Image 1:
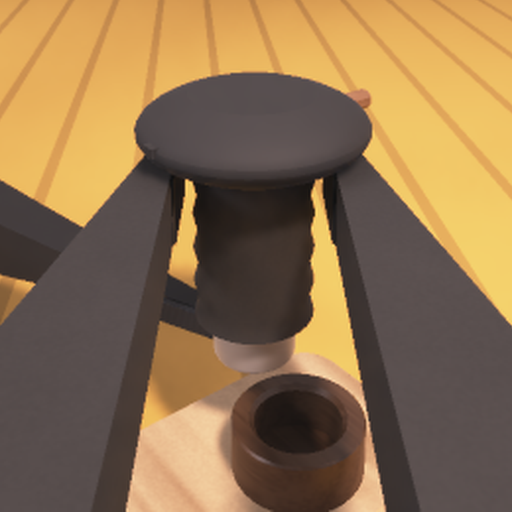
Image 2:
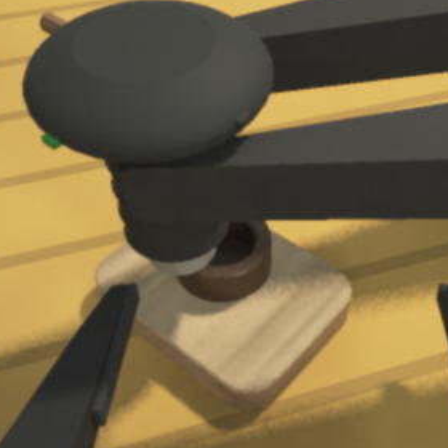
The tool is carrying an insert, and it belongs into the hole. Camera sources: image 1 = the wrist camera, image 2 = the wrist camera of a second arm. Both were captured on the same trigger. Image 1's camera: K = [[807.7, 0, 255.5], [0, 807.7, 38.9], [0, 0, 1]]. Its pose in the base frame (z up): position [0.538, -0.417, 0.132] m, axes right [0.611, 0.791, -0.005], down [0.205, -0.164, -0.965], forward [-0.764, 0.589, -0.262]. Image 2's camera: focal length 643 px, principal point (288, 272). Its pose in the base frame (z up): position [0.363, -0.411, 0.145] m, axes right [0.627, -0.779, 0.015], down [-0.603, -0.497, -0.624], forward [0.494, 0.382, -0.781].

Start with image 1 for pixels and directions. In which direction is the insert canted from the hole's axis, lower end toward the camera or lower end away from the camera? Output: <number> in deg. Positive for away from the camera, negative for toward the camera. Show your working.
If it were straight, the insert would be seen about 54° from end-on
It's seen about 54° from end-on
Its back end leans 54 - 54 = 0°
So: 0
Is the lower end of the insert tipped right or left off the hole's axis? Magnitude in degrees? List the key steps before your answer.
Lower end at (254, 348)
50 mm back along its center line: (253, 116)
If it were straight, that would be at (253, 116)
The difference has a component of 0.0 px right
At about 5.36 px/mm, that's 0.0 / 5.36 = 0.0 mm
Its back end leans asin(0.0 / 50) = 0° that way
So: 0°
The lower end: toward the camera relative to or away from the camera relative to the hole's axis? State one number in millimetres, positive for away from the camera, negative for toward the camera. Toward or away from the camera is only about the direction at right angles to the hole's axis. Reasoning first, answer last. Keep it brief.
Image 1: lower end at (254, 348), hole at (298, 416)
Image 2: lower end at (181, 249), hole at (221, 237)
Let g be the gap along the axis, d the offset away from image 1's camera, and s the offset to the right in image 1
s ≈ -8.6 mm
In image 1 it looks 12.2 mm out along the axis: 0.76 g + 0.65 d + 0.02 s = 12.2
In image 2 it looks -9.6 mm across the axis (right is positive): -1.0 d - 0.07 s = -9.6
Solving: g = 7.6 mm, d = 10.2 mm
So: 10.2
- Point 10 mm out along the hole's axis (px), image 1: (298, 372)
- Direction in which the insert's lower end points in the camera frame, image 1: [0.00, 0.96, 0.26]
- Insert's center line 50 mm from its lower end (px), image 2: (149, 65)
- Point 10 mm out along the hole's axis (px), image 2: (218, 210)
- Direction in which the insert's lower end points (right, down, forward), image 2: [-0.02, 0.62, 0.78]
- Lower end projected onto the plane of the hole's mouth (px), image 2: (184, 269)
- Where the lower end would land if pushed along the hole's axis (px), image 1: (254, 380)
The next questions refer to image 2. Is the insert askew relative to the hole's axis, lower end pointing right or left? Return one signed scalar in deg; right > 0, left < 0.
0
